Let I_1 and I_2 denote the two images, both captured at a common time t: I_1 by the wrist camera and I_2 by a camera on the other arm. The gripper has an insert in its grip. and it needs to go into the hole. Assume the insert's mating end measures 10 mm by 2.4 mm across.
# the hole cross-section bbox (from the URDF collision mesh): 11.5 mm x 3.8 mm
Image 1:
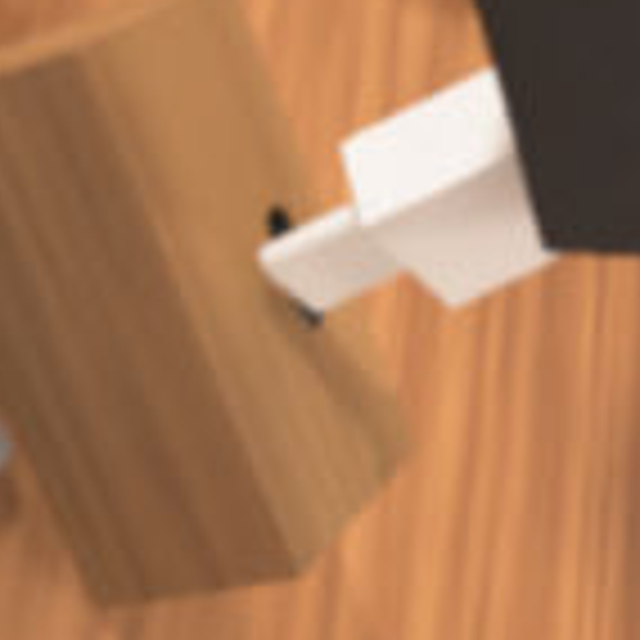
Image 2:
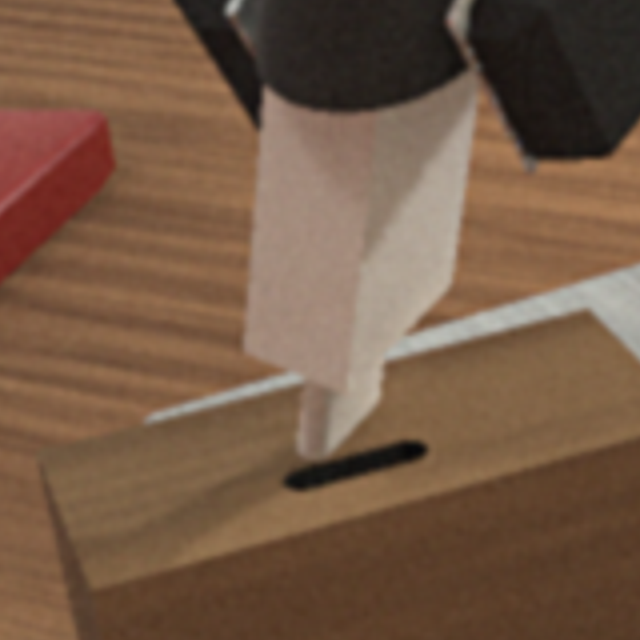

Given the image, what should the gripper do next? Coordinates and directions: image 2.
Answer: Swing the insert's tail end 12° left and 15° away from the camera, pivoting on its tip. Roll it 44° clockwise, as seen from its tail end. Shift the insert 0.8 mm right and 4.0 mm towards the camera. Then slide it straight in.
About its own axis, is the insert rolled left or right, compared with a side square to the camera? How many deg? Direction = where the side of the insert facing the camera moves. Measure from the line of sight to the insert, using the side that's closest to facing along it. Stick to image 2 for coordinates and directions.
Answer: 26° left
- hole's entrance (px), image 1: (296,267)
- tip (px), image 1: (289,281)
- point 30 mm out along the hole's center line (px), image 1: (603,195)
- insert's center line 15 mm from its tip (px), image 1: (444,205)
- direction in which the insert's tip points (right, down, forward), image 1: [-0.88, 0.43, 0.20]
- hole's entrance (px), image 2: (356,465)
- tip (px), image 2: (338,424)
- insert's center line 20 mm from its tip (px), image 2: (361,215)
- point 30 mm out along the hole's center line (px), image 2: (296,95)
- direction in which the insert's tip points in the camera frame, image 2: [-0.17, 0.79, 0.59]
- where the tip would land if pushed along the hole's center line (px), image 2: (341,443)
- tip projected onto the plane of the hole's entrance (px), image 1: (273,285)
